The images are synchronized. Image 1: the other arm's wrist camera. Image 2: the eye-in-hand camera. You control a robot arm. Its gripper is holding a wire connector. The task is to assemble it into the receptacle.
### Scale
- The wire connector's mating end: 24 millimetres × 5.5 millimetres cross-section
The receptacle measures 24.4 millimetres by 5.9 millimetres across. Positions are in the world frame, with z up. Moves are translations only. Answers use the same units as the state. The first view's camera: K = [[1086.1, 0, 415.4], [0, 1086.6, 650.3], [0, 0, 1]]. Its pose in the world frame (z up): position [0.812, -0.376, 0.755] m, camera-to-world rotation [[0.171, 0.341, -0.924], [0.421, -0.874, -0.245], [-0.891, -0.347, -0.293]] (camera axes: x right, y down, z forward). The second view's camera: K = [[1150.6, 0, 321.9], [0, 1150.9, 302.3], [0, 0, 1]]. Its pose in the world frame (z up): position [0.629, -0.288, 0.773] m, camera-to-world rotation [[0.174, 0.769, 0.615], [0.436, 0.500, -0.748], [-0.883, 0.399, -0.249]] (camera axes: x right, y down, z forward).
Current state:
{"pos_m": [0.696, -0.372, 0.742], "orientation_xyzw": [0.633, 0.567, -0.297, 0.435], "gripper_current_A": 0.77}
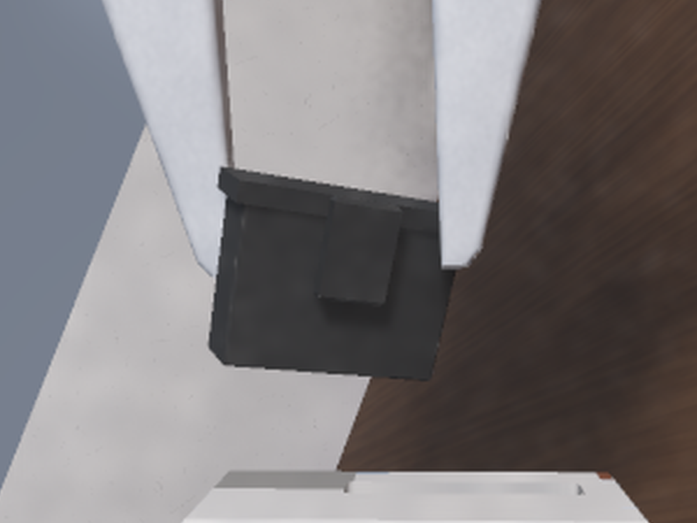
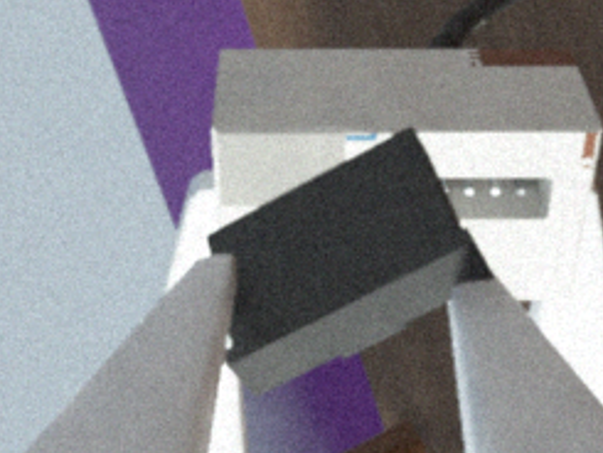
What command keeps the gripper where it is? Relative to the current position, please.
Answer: [0.000, 0.000, 0.000]
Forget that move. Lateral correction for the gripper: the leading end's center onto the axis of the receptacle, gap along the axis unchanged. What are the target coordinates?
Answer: [0.707, -0.366, 0.730]
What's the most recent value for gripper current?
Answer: 0.77 A
